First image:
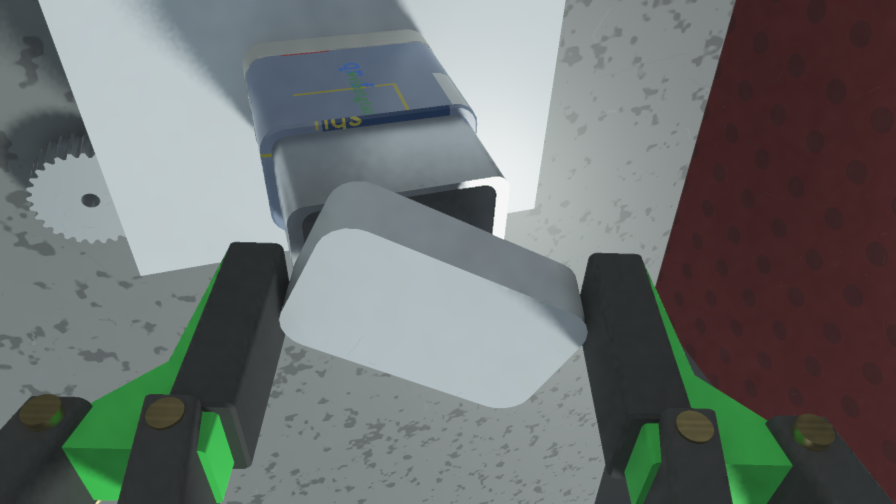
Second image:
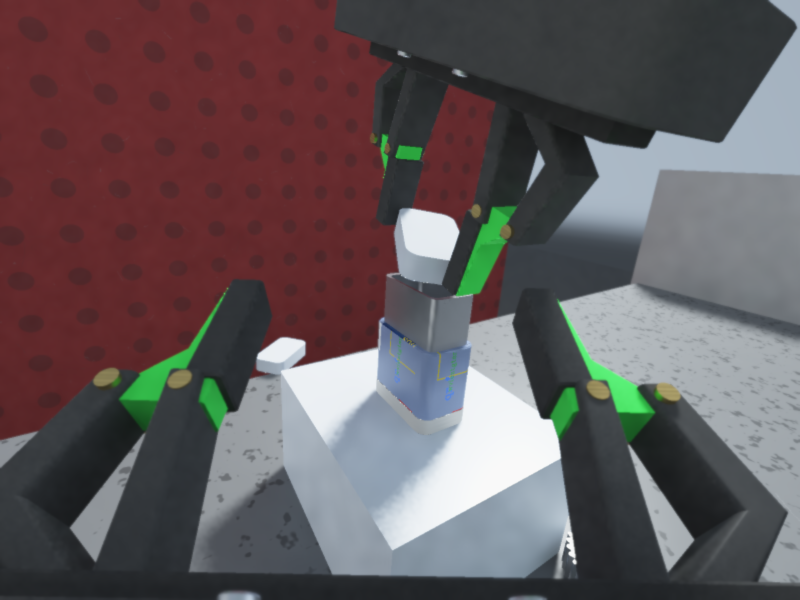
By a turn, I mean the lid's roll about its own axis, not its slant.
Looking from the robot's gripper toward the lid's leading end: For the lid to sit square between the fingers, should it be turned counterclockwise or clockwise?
counterclockwise
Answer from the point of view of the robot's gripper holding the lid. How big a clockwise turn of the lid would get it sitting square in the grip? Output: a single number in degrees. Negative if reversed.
-25.9
